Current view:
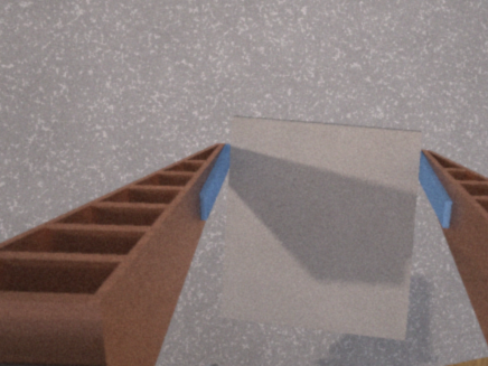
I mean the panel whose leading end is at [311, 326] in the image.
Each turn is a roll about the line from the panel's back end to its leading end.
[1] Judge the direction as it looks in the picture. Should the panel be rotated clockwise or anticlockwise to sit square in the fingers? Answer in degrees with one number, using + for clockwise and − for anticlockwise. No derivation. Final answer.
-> -5
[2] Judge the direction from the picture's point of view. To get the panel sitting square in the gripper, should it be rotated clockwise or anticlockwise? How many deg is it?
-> Anticlockwise, 5 degrees
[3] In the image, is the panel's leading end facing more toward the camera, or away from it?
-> Away
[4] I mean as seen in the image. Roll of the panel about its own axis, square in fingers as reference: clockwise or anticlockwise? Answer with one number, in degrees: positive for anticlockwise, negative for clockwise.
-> -5
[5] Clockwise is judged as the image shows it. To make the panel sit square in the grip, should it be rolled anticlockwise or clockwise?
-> Anticlockwise
